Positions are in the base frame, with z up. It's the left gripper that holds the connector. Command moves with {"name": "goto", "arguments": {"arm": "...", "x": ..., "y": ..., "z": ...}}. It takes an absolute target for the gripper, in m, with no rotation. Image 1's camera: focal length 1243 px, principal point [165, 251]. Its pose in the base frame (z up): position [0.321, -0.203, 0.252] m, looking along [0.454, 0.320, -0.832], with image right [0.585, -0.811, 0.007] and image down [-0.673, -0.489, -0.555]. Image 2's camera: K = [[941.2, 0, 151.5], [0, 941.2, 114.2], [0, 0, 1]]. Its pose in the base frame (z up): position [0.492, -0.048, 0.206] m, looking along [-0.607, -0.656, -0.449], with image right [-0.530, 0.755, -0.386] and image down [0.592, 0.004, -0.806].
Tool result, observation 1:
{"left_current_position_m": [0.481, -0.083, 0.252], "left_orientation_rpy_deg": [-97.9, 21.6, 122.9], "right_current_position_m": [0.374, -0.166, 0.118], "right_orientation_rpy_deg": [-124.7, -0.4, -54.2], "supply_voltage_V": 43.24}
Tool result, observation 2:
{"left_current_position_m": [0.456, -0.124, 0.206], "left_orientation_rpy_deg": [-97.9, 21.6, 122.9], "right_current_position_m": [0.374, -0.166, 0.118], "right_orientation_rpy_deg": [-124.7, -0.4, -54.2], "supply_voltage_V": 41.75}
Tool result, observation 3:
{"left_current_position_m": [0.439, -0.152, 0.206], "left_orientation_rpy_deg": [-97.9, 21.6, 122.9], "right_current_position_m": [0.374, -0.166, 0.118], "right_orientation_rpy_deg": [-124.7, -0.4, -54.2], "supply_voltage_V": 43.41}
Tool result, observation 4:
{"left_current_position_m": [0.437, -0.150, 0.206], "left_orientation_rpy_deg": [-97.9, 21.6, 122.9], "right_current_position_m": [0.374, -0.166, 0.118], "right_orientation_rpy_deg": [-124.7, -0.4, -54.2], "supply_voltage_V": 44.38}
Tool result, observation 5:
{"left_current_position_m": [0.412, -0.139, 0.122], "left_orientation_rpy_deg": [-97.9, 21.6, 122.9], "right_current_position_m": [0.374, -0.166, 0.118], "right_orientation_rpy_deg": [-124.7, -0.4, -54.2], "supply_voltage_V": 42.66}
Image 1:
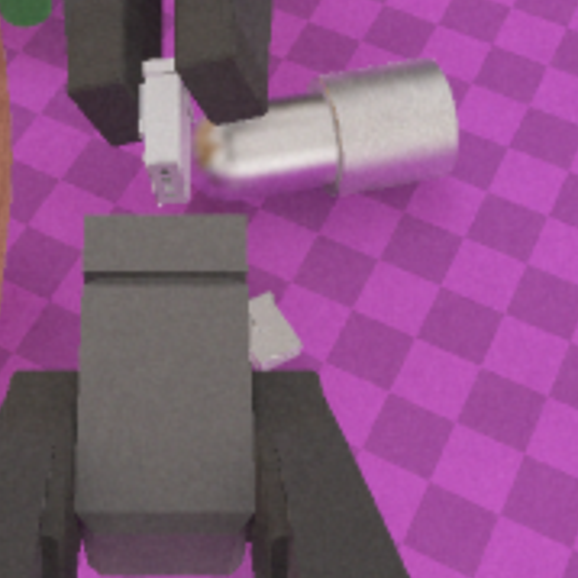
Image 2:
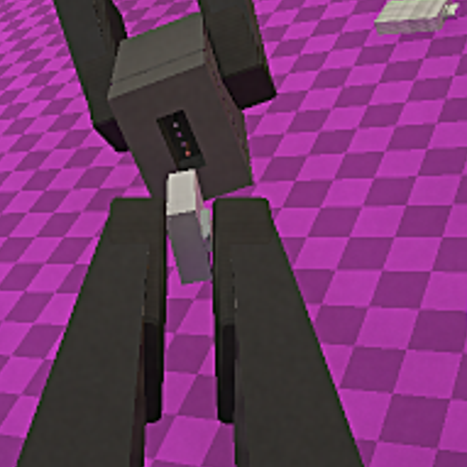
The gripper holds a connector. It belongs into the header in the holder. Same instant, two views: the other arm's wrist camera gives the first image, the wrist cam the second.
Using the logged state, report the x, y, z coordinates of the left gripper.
[0.412, -0.139, 0.122]
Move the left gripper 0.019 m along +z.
{"name": "goto", "arguments": {"arm": "left", "x": 0.412, "y": -0.139, "z": 0.141}}
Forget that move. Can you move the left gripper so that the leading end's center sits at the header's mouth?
{"name": "goto", "arguments": {"arm": "left", "x": 0.400, "y": -0.147, "z": 0.125}}
